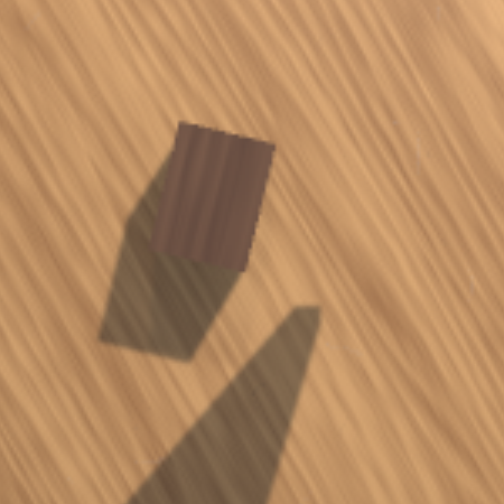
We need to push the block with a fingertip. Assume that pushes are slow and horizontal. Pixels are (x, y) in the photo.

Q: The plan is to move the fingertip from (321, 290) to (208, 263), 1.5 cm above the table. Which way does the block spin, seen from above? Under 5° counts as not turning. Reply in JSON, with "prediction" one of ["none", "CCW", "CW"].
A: {"prediction": "CW"}
